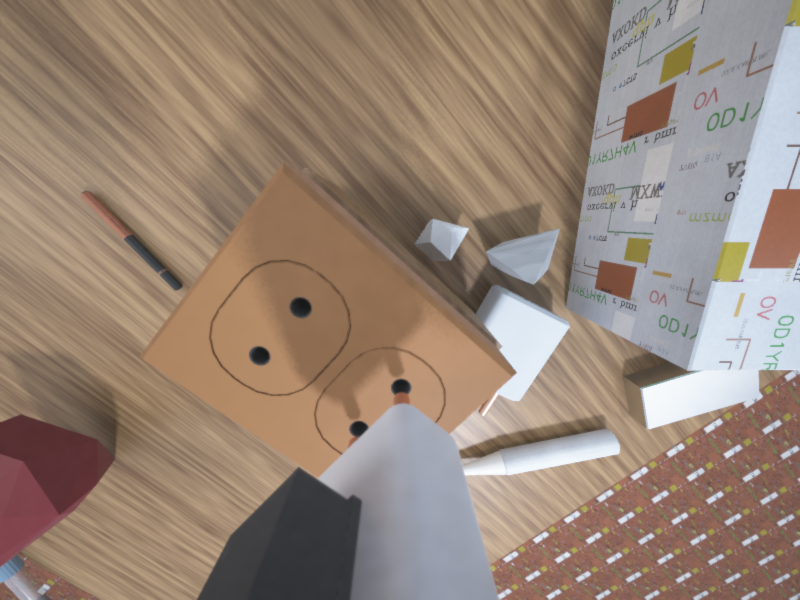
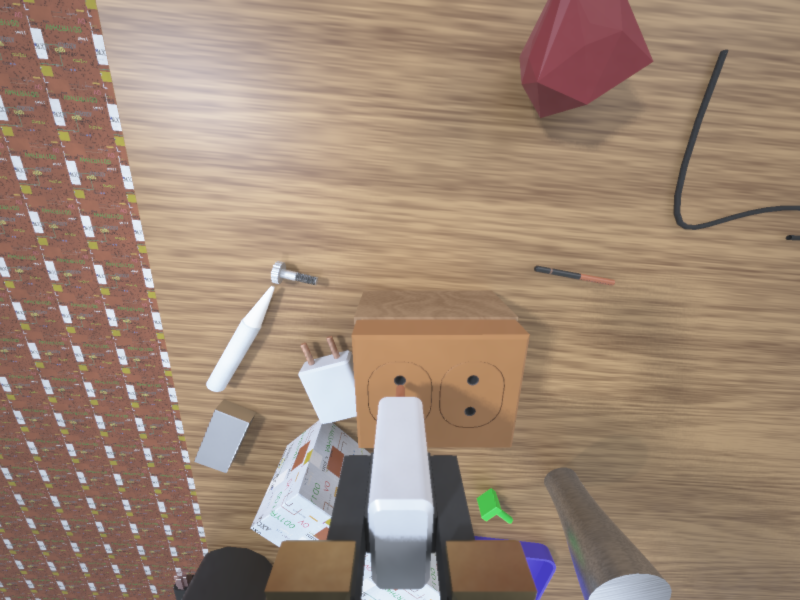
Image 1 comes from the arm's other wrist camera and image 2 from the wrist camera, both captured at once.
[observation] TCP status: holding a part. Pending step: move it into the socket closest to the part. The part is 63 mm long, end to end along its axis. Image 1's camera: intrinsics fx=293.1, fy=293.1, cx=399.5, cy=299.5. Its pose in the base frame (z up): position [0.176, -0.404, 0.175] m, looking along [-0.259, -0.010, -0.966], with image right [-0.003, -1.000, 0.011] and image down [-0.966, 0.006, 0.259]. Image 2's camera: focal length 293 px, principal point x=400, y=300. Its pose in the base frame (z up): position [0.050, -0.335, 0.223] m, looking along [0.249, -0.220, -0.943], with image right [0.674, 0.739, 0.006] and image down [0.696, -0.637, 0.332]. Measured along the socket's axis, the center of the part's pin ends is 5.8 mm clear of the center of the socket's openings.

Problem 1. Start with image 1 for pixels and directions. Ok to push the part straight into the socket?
Yes. It's lined up and straight, so slide it straight in.
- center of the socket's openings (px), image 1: x=379, y=408
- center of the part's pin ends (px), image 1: x=378, y=420
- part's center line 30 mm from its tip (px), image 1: x=369, y=531
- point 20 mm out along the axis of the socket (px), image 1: x=374, y=462
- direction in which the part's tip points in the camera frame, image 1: [-0.01, -0.26, 0.96]
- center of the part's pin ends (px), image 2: x=400, y=404
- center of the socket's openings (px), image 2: x=399, y=396
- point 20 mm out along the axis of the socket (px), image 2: x=400, y=425
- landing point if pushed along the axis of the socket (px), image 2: x=400, y=396
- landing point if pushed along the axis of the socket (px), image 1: x=379, y=407
